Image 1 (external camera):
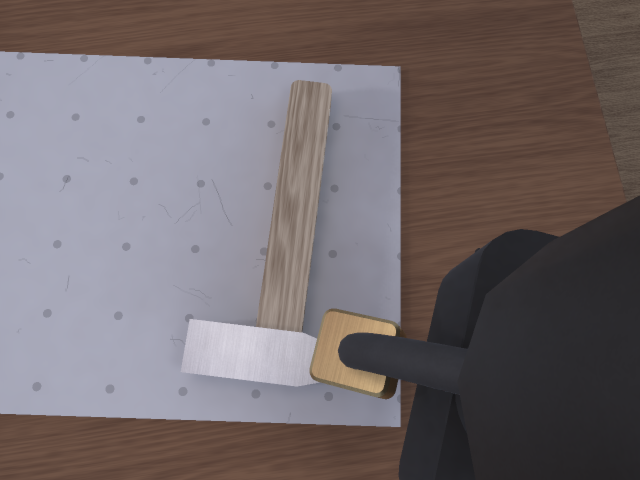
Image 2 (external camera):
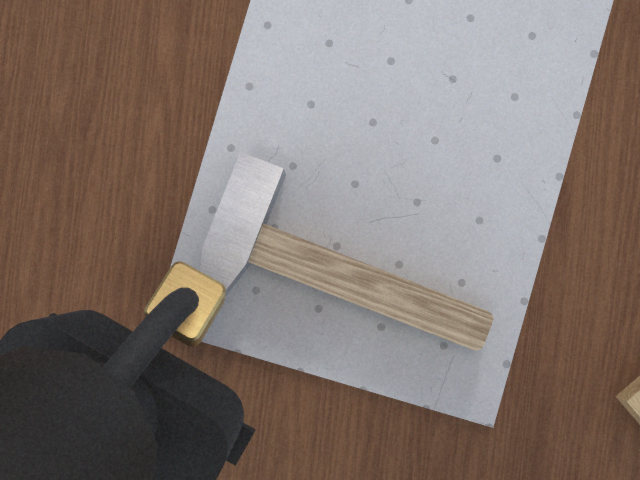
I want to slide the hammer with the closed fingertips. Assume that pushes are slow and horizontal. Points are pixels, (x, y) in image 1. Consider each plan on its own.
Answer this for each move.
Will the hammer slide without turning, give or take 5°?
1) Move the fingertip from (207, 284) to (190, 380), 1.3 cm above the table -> No
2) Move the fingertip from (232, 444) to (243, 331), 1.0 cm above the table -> No
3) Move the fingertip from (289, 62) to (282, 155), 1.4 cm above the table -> Yes
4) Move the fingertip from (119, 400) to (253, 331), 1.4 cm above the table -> No
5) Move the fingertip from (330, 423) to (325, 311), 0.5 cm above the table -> No
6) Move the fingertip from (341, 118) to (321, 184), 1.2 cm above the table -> Yes
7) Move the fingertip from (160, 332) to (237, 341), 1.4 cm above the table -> Yes
